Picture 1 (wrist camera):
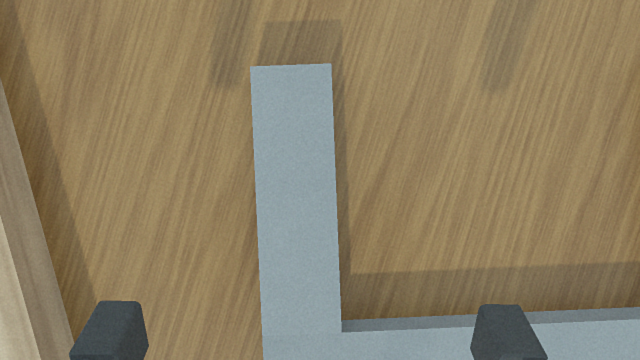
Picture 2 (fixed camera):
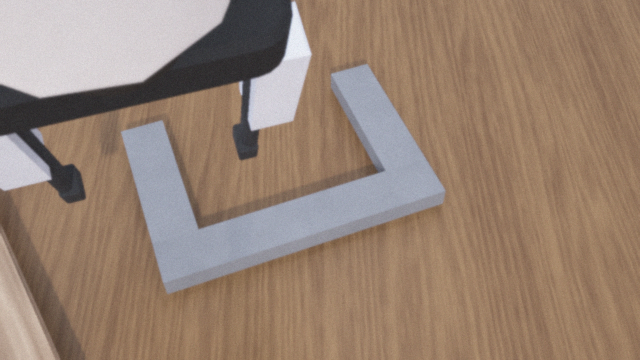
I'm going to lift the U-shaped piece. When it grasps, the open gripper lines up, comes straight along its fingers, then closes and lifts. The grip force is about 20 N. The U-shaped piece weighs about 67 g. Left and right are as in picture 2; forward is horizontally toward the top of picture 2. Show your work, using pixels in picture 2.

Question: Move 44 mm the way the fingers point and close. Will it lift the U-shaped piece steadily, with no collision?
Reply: Open fingertips: (101, 204) and (235, 170)
Their height above the table: 7 mm
Way in: clear.
The fingers overlap it by 7 mm from their tips.
Width at the pads: 22 mm
Once gripped, the pads press on it head-on.
Weight: about 67 g
Center of mass: (286, 184)
The pads can hold that.
Answer: Yes.
